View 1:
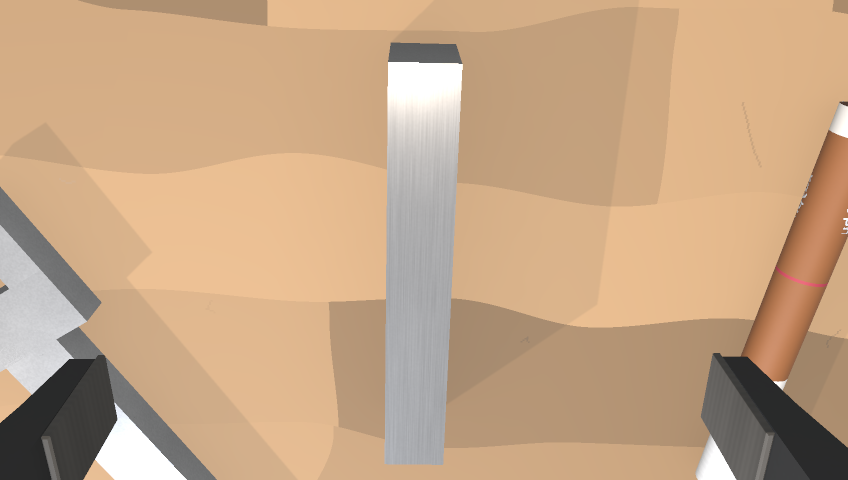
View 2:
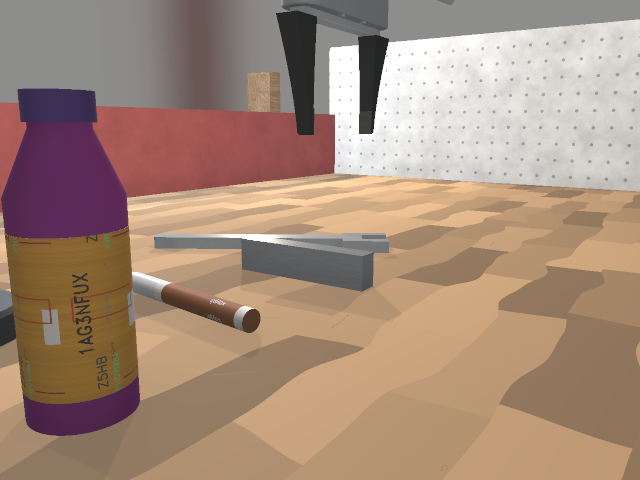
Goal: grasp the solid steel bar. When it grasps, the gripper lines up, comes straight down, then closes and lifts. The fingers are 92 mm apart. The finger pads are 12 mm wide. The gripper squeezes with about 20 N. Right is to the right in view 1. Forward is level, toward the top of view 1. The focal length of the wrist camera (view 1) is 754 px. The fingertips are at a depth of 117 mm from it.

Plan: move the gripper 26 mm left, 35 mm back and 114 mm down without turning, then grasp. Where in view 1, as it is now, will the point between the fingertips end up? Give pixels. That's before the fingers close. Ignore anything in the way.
(329, 266)

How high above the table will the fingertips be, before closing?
11 mm

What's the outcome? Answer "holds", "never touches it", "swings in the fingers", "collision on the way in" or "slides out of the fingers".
holds

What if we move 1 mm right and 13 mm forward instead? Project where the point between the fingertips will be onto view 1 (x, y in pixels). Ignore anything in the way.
(419, 313)

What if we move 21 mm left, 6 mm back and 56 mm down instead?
(317, 264)
